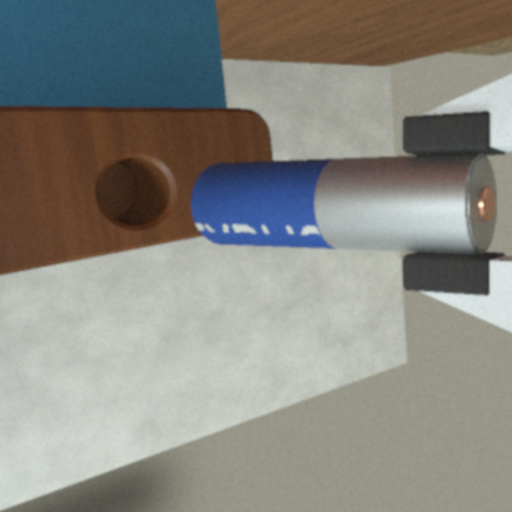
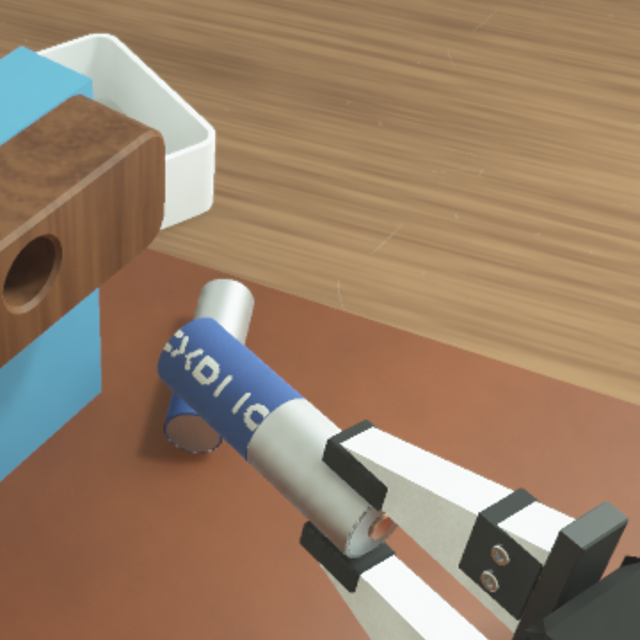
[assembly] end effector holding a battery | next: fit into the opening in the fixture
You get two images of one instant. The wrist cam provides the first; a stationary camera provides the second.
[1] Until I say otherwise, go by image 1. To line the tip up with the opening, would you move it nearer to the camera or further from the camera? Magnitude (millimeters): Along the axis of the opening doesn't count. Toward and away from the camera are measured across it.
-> further, 2.7 mm
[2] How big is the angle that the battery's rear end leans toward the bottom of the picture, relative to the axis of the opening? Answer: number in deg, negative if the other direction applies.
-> -3
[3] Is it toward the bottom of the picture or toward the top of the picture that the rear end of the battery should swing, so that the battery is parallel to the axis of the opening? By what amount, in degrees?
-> down, 3°
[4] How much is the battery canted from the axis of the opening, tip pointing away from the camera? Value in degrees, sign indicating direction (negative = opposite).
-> -13
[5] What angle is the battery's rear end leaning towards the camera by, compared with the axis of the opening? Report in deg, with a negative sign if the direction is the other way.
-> -13
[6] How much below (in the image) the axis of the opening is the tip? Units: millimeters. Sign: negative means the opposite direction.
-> 1.7
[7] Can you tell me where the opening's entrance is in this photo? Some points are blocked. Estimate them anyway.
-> (138, 192)
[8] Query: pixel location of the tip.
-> (223, 203)
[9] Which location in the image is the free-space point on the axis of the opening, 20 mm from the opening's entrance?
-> (170, 194)
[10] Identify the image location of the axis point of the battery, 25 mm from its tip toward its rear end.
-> (303, 203)
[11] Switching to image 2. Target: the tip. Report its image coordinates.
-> (188, 349)
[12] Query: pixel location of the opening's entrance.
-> (33, 274)
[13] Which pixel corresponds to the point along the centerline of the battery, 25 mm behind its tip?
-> (250, 407)
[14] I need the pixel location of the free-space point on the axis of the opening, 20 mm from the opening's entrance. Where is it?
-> (87, 305)
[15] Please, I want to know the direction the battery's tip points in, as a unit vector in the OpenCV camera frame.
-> [-0.59, -0.53, 0.61]
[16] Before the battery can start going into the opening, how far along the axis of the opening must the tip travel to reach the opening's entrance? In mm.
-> 52.0 mm
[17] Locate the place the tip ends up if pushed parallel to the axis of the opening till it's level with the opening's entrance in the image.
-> (40, 265)
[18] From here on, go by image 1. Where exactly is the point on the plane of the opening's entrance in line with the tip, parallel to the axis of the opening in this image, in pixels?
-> (129, 196)
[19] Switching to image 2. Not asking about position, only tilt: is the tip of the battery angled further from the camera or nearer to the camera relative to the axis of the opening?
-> further
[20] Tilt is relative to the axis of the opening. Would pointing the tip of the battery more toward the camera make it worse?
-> No
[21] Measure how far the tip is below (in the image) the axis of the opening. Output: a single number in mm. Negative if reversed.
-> -3.0
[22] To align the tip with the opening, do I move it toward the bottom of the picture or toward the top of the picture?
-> down
